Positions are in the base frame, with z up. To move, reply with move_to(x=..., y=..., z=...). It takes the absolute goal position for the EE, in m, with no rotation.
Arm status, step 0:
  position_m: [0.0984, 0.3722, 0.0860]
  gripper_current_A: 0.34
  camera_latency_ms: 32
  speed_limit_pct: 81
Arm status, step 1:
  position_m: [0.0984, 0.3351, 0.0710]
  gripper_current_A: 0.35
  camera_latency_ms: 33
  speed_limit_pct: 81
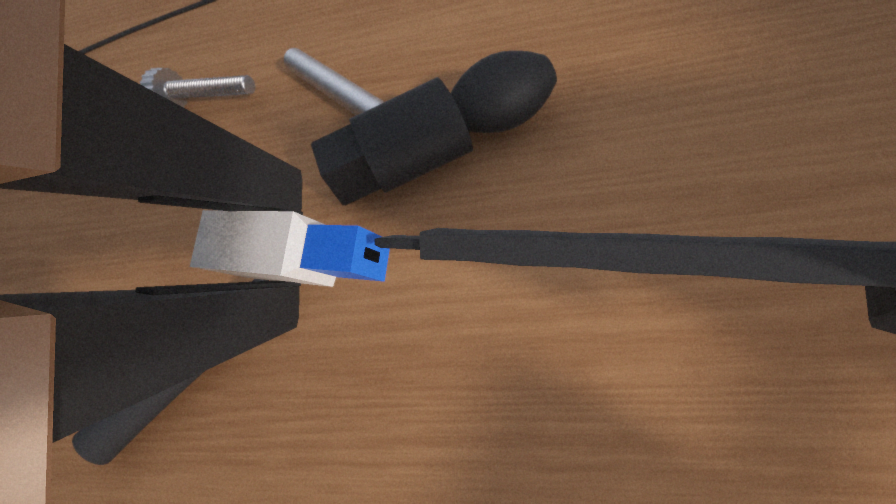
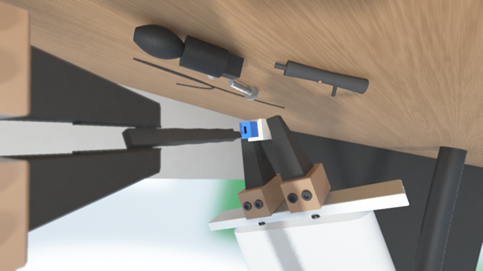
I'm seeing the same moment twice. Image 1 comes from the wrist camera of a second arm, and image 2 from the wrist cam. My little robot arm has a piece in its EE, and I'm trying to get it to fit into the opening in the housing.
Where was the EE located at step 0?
[0.0984, 0.3722, 0.0860]

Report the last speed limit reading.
81%

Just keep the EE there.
move_to(x=0.0984, y=0.3351, z=0.0710)
